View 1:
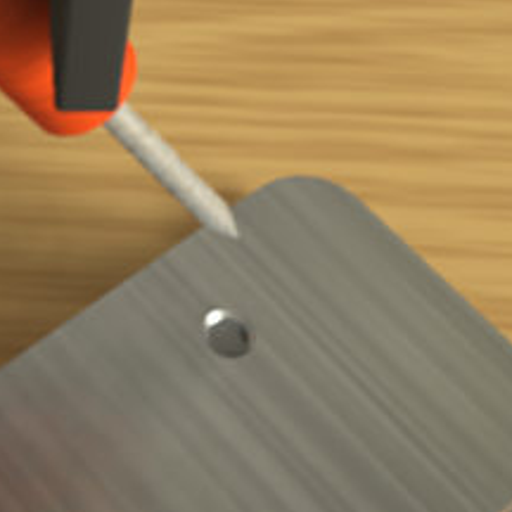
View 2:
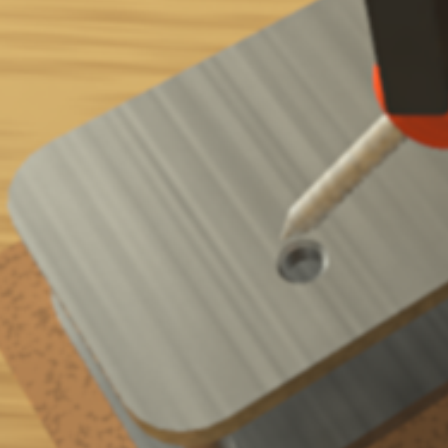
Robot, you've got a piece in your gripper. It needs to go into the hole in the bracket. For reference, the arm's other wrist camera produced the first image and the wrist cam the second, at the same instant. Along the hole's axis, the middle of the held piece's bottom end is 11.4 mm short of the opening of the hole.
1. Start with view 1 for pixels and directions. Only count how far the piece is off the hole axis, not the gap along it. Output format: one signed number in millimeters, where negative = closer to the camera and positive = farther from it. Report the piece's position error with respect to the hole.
4

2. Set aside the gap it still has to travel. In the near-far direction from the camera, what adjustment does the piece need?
Move it nearer the camera.

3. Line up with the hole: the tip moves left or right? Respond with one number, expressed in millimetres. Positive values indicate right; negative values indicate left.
1

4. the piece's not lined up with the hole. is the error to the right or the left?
to the left
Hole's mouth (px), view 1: [229, 333]
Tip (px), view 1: [236, 236]
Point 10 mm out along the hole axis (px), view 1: [241, 283]
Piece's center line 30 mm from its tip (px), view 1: [78, 78]
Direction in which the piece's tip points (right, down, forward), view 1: [0.56, 0.55, 0.62]
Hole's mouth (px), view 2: [302, 261]
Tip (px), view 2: [282, 238]
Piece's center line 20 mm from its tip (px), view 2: [379, 143]
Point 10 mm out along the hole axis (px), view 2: [288, 207]
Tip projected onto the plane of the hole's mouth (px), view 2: [299, 299]
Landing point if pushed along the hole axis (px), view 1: [222, 295]
